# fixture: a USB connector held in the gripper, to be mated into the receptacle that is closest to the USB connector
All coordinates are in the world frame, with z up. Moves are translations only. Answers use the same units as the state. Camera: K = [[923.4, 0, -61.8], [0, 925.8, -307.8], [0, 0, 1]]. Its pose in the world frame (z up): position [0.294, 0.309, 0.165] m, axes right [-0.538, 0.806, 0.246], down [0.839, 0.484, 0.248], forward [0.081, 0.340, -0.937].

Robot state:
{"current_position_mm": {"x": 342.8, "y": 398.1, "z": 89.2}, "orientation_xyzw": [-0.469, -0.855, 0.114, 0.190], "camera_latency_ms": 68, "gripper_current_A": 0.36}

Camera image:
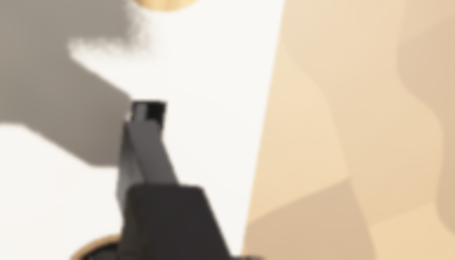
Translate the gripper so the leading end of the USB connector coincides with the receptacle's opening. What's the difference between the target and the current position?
{"x": -1.9, "y": 1.8, "z": -2.3}
